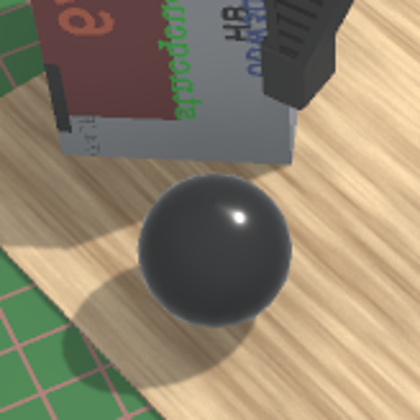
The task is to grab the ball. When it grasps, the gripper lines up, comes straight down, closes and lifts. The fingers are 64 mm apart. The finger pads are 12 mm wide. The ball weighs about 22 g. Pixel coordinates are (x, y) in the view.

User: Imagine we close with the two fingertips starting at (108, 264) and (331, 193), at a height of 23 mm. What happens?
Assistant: It's held firmly, and lifts cleanly.
